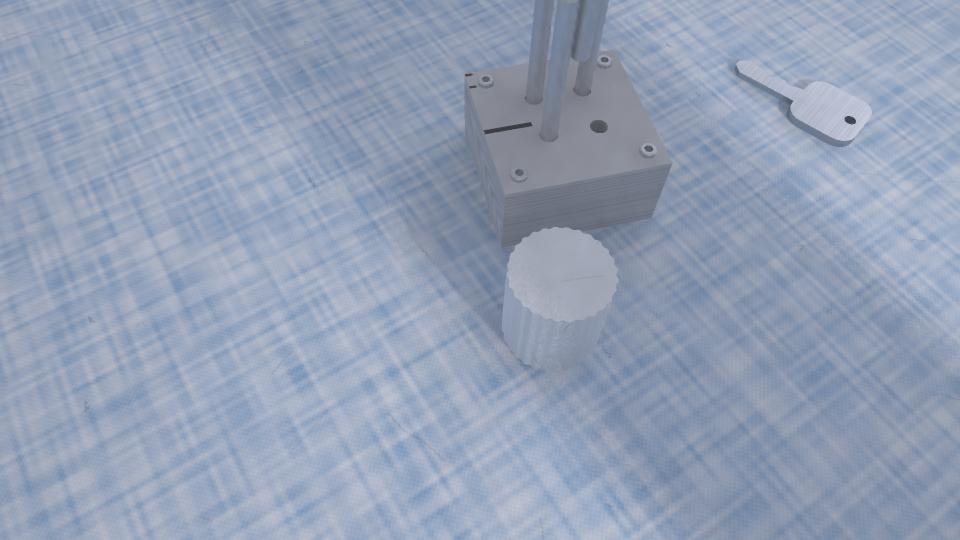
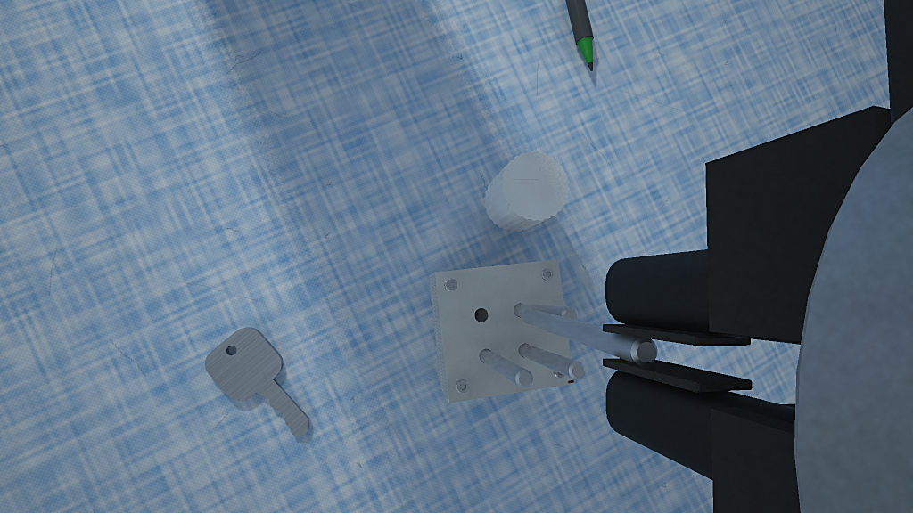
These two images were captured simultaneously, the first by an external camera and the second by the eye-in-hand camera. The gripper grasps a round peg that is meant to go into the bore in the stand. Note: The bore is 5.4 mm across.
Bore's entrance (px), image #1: (599, 126)
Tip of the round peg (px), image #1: (579, 57)
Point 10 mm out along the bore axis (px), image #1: (604, 101)
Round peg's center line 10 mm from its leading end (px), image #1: (585, 24)
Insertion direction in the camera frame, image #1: [-0.02, 0.53, 0.85]
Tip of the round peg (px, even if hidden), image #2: (529, 316)
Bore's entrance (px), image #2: (481, 315)
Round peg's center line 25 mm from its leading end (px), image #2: (557, 325)
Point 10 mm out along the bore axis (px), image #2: (487, 316)
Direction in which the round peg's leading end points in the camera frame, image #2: [-0.14, 0.04, 0.99]
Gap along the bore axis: 27.3 mm
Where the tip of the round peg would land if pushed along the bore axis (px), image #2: (506, 313)
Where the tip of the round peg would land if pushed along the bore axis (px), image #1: (566, 130)
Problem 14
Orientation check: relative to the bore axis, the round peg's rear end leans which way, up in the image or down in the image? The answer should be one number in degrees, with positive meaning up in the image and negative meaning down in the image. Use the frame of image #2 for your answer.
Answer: -3
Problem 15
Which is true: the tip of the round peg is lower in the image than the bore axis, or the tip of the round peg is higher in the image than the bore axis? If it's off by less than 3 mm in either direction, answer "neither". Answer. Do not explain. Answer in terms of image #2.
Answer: neither
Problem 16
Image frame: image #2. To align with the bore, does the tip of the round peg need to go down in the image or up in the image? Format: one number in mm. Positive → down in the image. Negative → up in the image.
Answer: 0.7
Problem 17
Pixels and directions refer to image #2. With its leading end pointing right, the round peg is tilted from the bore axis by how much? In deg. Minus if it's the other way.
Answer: 1
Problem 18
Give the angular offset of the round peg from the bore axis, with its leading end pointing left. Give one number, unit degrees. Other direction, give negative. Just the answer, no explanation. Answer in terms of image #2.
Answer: -1
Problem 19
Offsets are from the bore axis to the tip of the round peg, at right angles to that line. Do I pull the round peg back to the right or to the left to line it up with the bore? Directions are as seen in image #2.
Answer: left
